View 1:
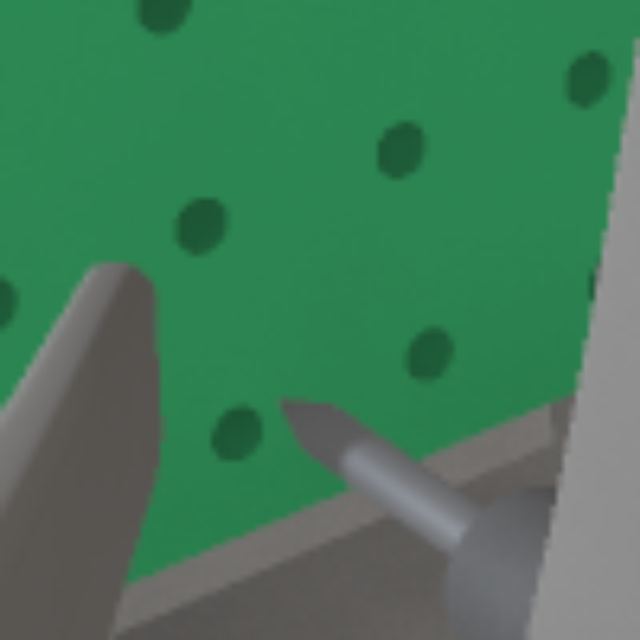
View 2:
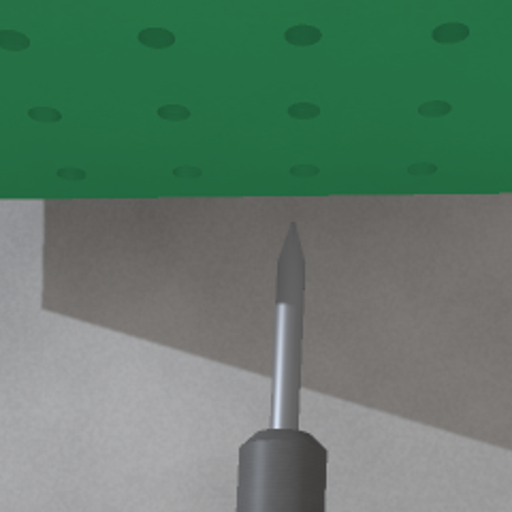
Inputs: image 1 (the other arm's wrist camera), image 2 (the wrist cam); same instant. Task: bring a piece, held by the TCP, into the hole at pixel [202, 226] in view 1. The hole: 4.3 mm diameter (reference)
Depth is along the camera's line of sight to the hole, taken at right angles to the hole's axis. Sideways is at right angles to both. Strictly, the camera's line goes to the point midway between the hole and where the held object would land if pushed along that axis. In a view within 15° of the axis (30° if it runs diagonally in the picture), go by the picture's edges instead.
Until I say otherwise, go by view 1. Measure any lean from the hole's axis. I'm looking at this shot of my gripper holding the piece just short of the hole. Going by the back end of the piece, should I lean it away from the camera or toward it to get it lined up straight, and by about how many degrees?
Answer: Away from the camera, 2°
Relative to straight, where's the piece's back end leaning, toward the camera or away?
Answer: It's leaning toward the camera.
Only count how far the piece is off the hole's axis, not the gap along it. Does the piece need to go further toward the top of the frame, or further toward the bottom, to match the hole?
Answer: Further toward the top
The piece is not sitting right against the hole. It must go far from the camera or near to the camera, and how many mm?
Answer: Near to the camera, by 6 mm.
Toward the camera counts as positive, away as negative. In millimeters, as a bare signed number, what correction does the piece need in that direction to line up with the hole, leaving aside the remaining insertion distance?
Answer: 6
